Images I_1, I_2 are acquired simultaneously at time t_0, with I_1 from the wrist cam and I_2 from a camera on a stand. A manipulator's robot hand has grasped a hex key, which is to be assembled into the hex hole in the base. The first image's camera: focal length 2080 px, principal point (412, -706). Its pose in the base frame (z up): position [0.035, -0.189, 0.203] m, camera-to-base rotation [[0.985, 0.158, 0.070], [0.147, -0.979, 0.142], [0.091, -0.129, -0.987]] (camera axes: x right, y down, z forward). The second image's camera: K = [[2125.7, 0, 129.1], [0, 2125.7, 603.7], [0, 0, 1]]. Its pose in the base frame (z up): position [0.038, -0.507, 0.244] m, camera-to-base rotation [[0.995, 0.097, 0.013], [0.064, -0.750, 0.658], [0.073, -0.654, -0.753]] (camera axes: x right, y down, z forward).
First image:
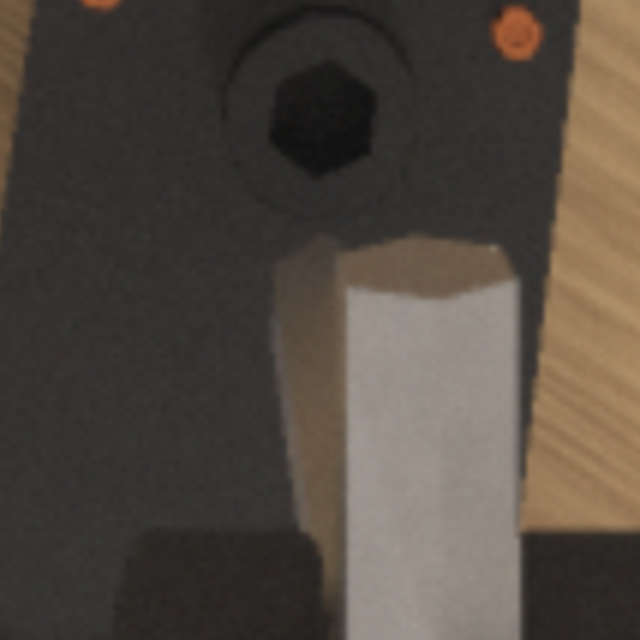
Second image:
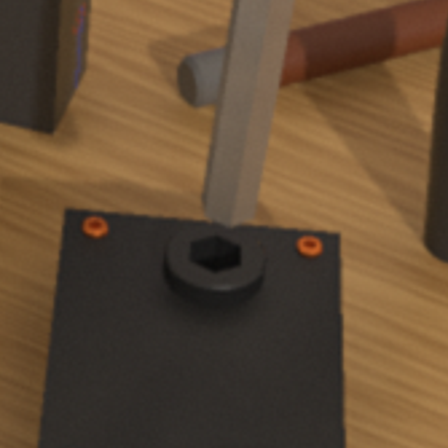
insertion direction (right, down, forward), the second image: [-0.07, 0.65, 0.75]
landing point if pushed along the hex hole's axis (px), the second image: (216, 288)
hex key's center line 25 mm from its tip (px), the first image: (351, 428)
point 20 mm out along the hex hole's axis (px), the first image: (336, 188)
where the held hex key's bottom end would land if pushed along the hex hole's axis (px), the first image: (312, 227)

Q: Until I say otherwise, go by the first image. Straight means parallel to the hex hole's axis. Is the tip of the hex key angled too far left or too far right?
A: Too far left

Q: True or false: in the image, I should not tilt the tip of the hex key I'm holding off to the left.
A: True
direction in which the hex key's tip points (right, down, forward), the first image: [-0.12, 0.12, 0.99]
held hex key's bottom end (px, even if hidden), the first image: (321, 292)
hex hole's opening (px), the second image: (215, 253)
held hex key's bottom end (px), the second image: (227, 211)

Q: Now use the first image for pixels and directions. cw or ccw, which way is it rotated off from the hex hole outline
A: ccw

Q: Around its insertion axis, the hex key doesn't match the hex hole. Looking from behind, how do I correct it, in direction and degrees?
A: Clockwise by 8°
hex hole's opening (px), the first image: (323, 118)

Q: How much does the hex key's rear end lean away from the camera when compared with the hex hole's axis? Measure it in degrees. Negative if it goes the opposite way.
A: 1

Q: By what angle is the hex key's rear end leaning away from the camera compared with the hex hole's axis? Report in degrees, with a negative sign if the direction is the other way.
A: 1

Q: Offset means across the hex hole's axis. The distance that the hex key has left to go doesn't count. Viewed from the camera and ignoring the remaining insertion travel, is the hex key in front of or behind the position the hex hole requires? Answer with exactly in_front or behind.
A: behind

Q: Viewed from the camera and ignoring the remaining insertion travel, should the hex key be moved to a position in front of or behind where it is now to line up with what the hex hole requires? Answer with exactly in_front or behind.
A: in_front
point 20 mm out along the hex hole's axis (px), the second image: (229, 154)
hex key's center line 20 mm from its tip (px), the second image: (245, 105)
